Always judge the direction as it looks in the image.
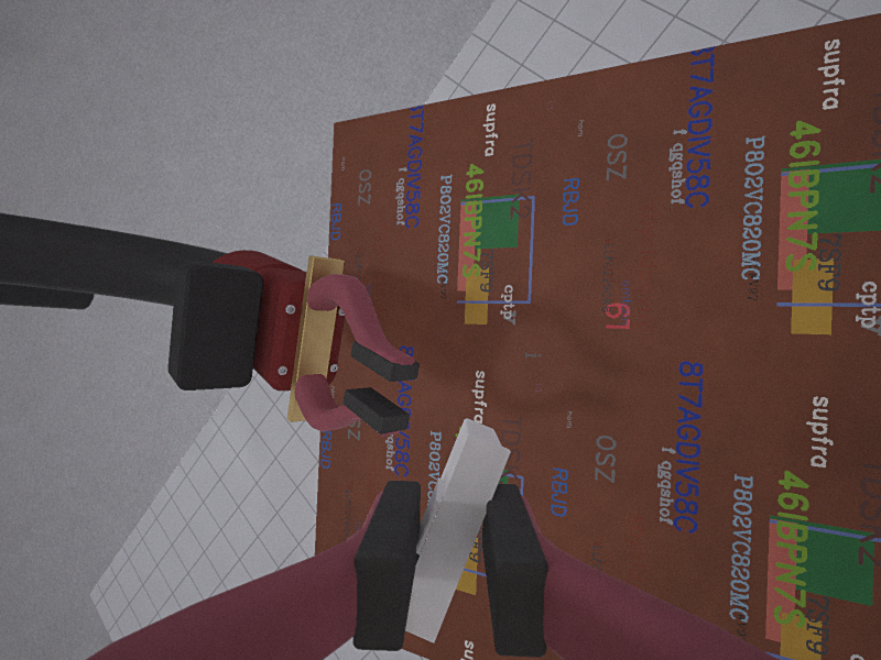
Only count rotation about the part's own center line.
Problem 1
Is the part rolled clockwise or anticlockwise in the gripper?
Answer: Clockwise
